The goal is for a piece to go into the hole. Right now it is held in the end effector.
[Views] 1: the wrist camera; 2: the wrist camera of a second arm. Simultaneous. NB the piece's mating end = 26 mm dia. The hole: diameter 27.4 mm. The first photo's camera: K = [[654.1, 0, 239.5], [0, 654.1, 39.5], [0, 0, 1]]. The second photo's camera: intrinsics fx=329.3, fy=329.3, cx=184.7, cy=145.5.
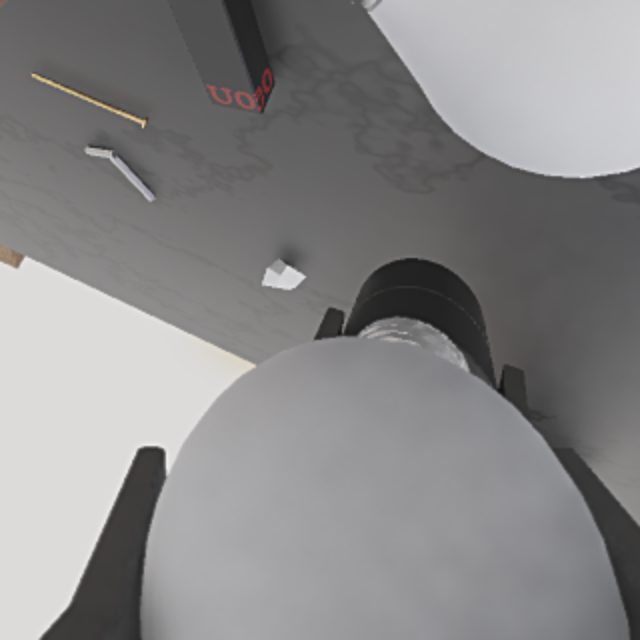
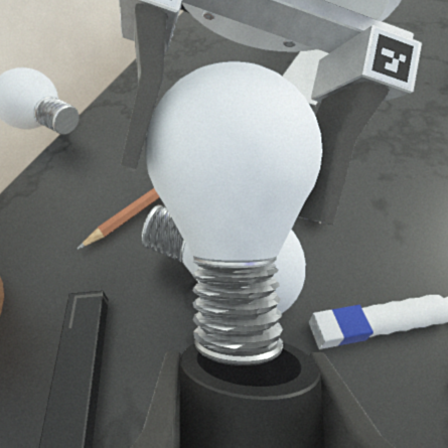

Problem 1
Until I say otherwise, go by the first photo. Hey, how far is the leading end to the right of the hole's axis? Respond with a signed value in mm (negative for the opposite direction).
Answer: -1.2

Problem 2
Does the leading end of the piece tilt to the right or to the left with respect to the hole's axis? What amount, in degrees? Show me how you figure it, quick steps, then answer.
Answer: Leading end at (406, 378)
50 mm back along its center line: (378, 540)
If it were straight, that would be at (388, 539)
The difference has a component of 10.1 px to the left
At about 8.09 px/mm, that's 10.1 / 8.09 = 1.2 mm
Its tail end leans asin(1.2 / 50) = 1° that way, so its leading end points to the right
=> right, 1 deg

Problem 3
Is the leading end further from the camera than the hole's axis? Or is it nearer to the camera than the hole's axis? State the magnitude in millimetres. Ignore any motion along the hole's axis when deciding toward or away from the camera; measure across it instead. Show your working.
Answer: The first photo: leading end at (406, 378), hole at (409, 417)
The second photo: leading end at (237, 346), hole at (247, 359)
Let g be the gap along the axis, d the offset away from the first photo's camera, and s the offset to the right in the first photo
s ≈ -1.2 mm
In the first photo it looks -6.7 mm out along the axis: 0.43 g + 0.9 d + 0.01 s = -6.7
In the second photo it looks 3.1 mm out along the axis: 0.93 g - 0.36 d + 0.08 s = 3.1
Solving: g = 0.5 mm, d = -7.7 mm
=> nearer, 7.7 mm
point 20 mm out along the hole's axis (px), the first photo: (403, 472)
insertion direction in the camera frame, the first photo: [0.29, 0.07, 0.95]
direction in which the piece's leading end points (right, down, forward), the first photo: [0.32, 0.06, 0.95]
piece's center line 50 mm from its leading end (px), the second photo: (231, 174)
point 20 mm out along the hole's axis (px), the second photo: (246, 280)
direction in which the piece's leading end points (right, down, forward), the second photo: [0.01, 0.98, -0.17]
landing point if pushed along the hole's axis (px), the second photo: (237, 347)
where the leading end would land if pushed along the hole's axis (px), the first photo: (406, 377)
